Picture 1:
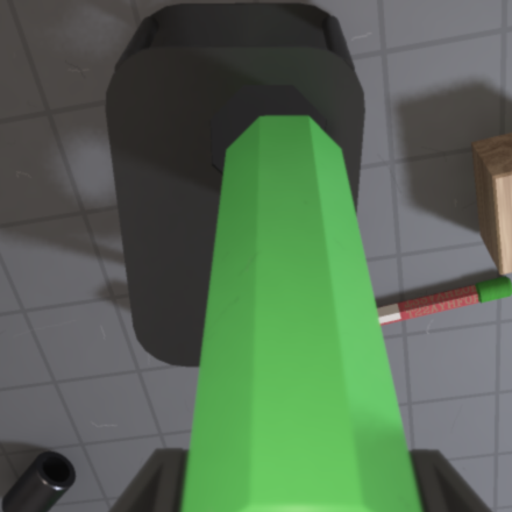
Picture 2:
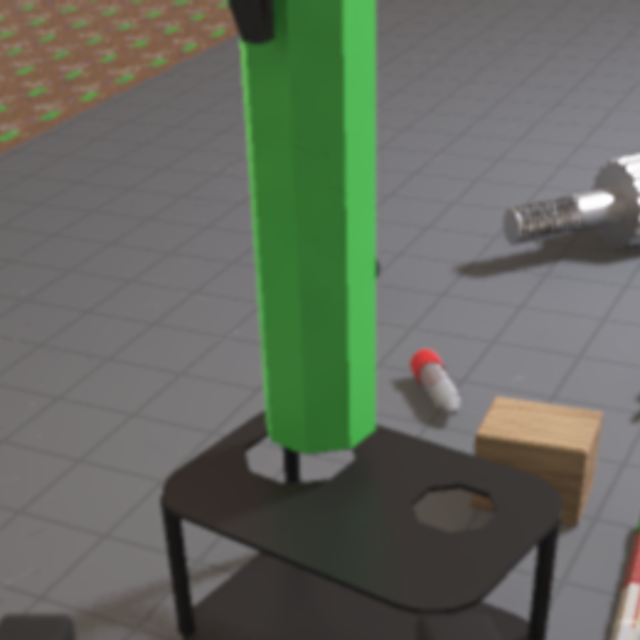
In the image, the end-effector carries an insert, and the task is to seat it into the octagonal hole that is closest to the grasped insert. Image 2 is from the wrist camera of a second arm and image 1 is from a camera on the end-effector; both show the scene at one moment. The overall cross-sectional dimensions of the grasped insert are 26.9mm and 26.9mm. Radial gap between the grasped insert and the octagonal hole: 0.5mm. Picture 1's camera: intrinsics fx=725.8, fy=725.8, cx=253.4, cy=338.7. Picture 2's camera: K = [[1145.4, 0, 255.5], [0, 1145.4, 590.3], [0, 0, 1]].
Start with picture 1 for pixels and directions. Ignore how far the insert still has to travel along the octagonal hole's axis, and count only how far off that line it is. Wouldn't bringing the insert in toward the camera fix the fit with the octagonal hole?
Yes

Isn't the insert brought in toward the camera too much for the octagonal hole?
No

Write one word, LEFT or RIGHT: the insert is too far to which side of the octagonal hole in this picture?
RIGHT
